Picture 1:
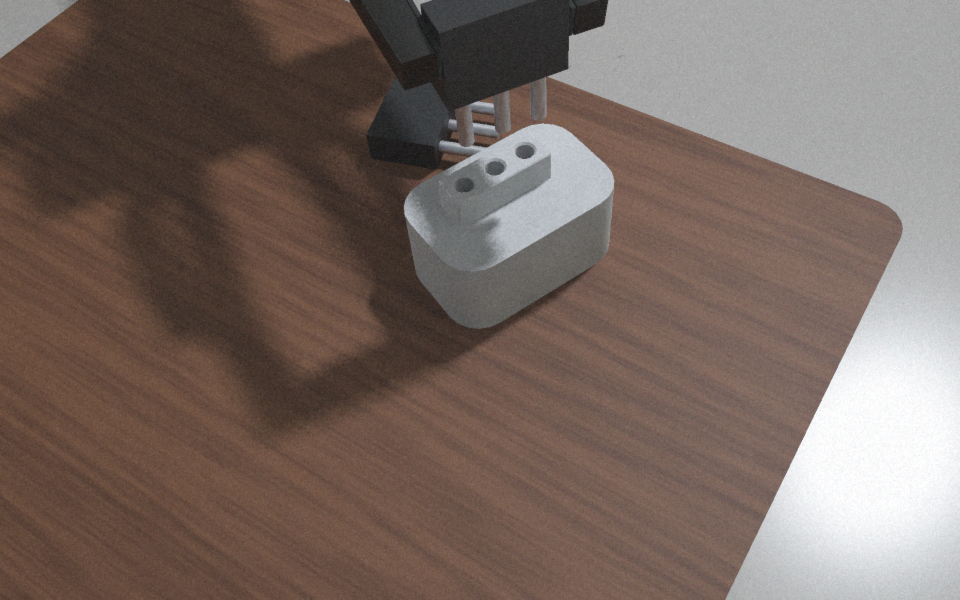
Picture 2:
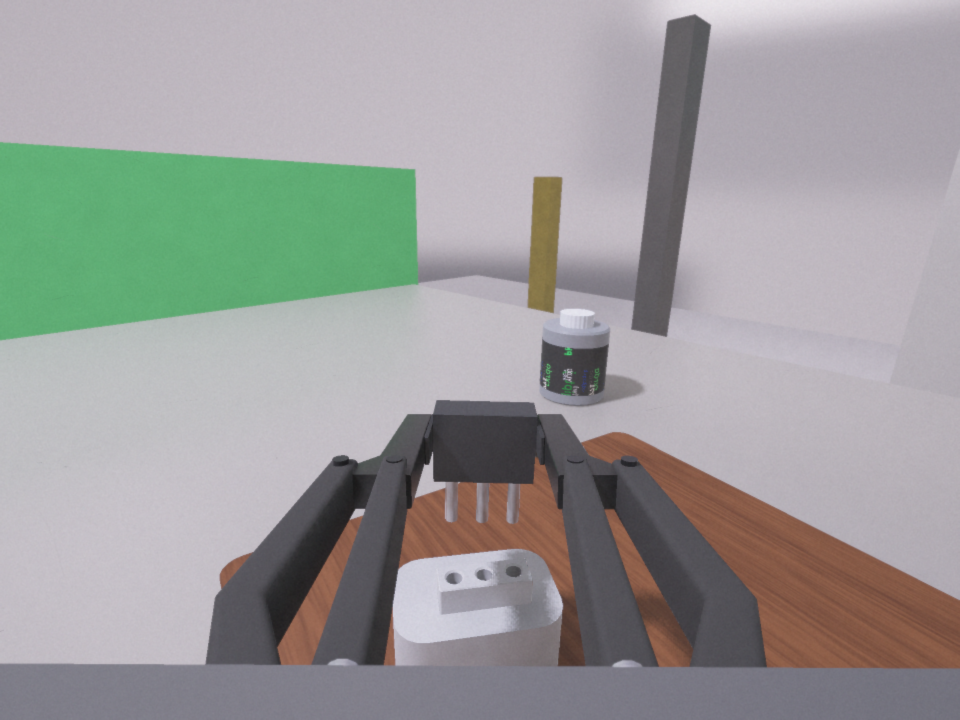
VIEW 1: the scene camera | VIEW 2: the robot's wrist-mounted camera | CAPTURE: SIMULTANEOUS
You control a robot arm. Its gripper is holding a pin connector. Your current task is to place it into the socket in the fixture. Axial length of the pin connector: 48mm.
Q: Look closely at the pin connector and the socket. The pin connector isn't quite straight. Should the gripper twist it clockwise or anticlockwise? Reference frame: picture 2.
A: anticlockwise

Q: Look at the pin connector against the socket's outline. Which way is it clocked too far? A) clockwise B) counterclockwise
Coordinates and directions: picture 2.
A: A

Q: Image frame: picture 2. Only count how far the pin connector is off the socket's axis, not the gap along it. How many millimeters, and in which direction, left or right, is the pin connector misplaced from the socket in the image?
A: 1.4 mm, left

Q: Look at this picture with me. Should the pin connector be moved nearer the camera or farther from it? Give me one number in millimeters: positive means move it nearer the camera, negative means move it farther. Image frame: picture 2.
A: +5.5 mm

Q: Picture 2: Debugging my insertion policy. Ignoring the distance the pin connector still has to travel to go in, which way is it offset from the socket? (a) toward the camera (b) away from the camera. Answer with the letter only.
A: b
